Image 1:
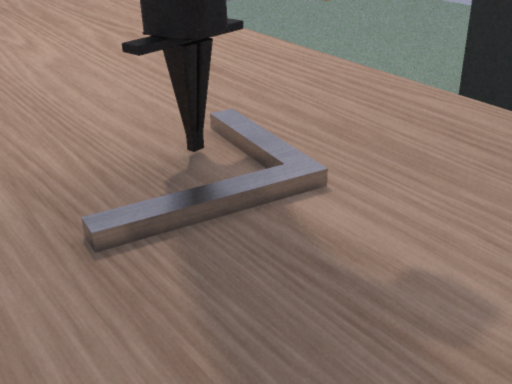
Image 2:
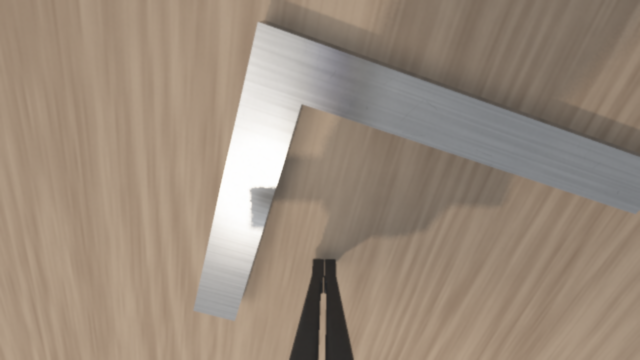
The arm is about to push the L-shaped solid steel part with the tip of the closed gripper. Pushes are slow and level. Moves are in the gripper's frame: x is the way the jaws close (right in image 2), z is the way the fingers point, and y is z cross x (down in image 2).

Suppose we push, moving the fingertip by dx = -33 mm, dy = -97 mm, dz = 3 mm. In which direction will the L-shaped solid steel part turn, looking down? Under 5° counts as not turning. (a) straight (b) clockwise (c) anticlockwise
b

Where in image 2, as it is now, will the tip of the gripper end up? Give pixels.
(227, 27)

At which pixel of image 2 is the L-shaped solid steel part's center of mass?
(361, 165)

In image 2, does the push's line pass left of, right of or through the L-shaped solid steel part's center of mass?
Left of it
